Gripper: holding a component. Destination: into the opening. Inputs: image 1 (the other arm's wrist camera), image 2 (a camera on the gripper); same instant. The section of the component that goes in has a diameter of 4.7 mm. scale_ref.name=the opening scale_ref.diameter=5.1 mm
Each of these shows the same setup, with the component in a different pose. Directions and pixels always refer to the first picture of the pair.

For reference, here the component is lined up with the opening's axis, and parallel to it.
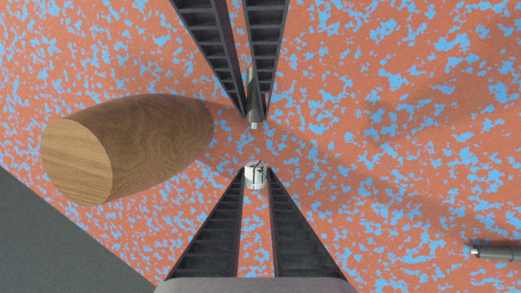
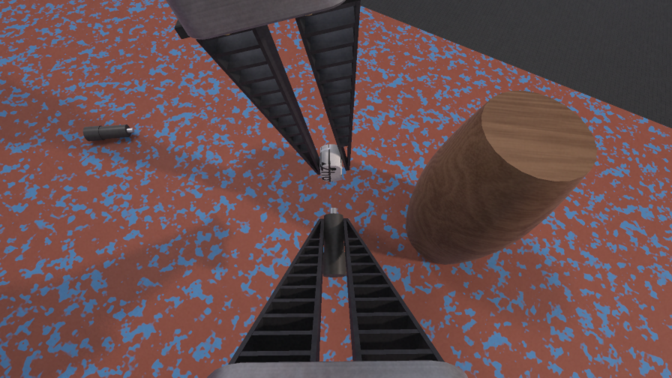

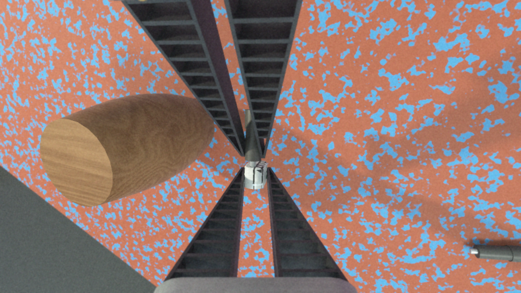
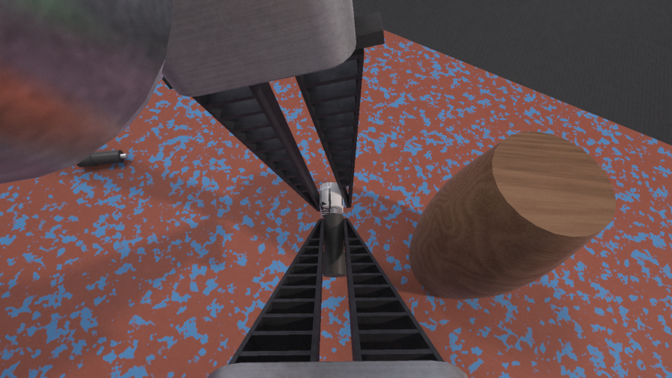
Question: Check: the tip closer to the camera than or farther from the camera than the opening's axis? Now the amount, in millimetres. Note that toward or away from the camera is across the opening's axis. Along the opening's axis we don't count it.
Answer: 0.0 mm

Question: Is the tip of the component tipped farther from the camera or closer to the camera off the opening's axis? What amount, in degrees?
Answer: 0 deg

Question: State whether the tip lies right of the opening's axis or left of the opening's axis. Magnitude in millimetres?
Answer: 0.0 mm

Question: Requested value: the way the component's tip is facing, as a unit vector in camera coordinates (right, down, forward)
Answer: [-0.03, 0.98, 0.20]

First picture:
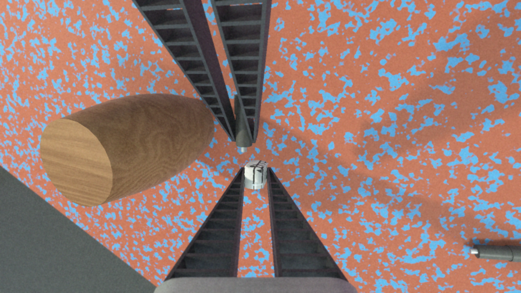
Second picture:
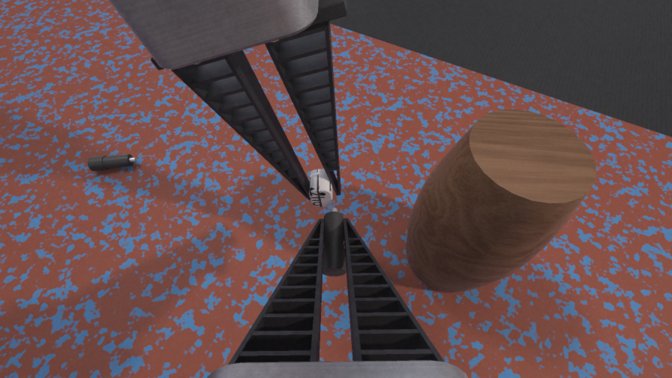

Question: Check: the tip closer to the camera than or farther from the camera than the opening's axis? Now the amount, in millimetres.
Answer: Farther, 3.3 mm

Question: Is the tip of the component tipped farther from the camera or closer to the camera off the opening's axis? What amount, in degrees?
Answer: Farther, 7 deg

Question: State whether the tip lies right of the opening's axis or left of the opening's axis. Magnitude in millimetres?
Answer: Left, 7.1 mm

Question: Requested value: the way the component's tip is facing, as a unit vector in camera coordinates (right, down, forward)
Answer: [-0.01, 0.95, 0.30]

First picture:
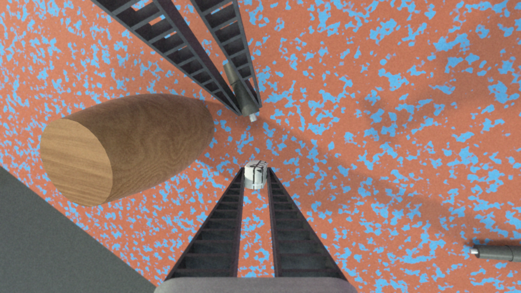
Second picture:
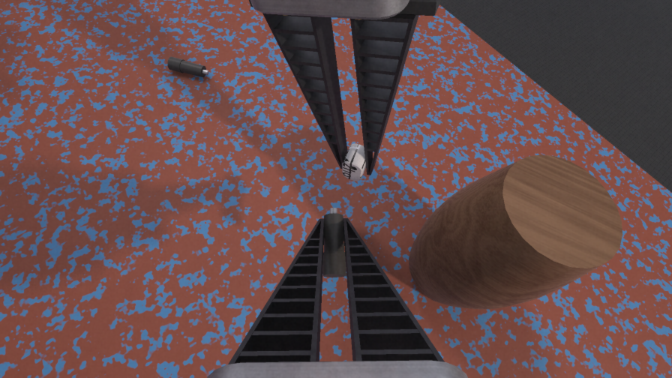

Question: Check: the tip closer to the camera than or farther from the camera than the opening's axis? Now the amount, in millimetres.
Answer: Closer, 6.0 mm

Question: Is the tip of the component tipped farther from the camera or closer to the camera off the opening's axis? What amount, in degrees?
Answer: Closer, 4 deg

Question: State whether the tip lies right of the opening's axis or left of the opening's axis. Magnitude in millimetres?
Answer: Left, 0.2 mm

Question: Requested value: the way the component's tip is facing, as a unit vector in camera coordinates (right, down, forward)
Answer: [0.35, 0.93, 0.12]

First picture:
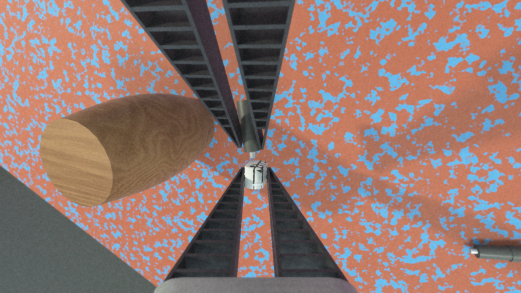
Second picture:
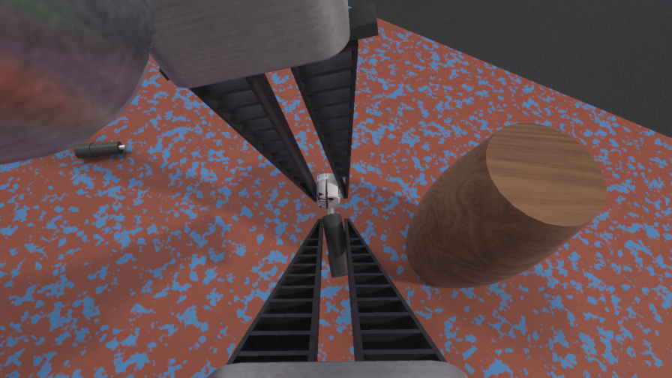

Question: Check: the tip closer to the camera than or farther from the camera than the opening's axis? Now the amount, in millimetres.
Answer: Closer, 1.1 mm

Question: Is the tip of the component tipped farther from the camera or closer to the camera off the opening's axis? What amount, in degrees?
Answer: Closer, 4 deg

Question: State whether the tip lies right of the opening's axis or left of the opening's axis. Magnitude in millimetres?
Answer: Right, 0.1 mm

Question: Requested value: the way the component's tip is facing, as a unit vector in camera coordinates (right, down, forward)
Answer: [0.13, 0.98, 0.13]
